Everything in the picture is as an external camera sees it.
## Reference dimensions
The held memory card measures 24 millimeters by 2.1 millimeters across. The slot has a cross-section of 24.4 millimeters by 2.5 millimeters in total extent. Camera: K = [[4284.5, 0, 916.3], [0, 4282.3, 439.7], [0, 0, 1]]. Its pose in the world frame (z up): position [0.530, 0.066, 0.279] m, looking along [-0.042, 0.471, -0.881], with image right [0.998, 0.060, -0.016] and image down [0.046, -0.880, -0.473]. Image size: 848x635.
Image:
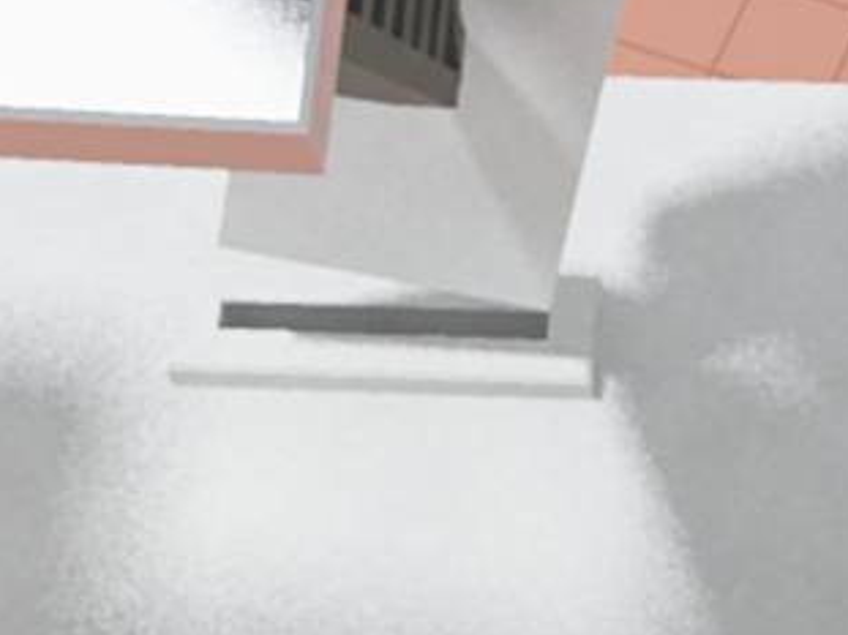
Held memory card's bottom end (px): (385,270)
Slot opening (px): (383,319)
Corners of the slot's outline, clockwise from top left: (221,299), (550,310), (547,339), (217,328)
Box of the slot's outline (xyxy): [217, 299, 550, 339]
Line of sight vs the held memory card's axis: 45°
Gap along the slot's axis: 8.4 mm
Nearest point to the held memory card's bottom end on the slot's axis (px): (369,260)
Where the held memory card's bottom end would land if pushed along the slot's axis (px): (399,329)

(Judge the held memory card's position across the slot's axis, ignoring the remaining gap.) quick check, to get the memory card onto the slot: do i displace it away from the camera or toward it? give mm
away from the camera, 1.1 mm

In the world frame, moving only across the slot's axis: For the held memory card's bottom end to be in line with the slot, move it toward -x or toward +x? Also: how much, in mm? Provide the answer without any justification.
-x, 1.2 mm

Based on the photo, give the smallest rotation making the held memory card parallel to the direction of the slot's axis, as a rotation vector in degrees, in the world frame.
[15, -13, 0]

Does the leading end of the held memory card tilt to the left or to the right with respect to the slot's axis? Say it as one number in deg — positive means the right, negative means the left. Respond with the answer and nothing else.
-17

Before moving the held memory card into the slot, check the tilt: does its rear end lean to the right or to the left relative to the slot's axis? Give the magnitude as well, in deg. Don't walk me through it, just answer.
Right, 17°

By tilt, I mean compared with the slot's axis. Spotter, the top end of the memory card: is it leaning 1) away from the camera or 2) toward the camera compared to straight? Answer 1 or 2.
1

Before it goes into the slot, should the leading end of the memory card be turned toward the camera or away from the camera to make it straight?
away

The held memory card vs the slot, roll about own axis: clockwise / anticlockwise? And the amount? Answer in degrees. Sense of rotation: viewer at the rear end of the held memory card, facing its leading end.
Clockwise, 1°

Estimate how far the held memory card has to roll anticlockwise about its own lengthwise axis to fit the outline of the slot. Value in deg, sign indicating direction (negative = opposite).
+1
